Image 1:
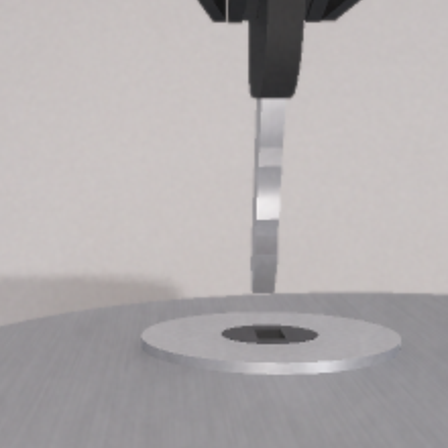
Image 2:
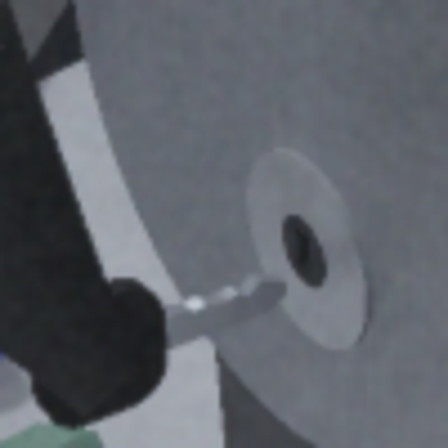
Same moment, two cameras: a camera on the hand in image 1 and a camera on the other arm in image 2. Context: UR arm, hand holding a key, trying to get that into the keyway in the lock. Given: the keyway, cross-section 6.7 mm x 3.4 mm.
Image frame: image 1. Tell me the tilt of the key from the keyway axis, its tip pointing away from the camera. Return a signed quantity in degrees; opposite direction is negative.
3.1

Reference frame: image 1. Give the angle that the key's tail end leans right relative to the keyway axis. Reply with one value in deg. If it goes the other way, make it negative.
-0.2

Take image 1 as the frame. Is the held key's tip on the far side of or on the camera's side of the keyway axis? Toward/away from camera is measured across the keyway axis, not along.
far side

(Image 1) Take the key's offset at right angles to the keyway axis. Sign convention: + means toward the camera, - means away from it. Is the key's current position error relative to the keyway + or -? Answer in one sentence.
The error is -.

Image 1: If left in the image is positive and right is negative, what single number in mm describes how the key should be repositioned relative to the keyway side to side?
-1.1 mm

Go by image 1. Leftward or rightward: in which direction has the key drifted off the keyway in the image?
Leftward
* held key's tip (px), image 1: (262, 291)
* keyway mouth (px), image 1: (269, 334)
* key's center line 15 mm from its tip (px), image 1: (268, 159)
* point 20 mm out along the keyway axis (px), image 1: (278, 154)
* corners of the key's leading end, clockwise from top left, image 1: (251, 290), (272, 289), (274, 292), (252, 293)
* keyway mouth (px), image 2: (303, 251)
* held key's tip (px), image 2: (282, 284)
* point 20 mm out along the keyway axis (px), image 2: (190, 298)
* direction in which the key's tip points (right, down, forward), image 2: [0.79, -0.32, 0.52]
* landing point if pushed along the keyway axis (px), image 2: (307, 273)
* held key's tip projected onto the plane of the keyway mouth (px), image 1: (261, 328)

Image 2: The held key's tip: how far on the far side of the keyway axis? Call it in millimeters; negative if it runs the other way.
1.8

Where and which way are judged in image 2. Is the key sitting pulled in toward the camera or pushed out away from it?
Pushed out away from the camera, 1.8 mm.
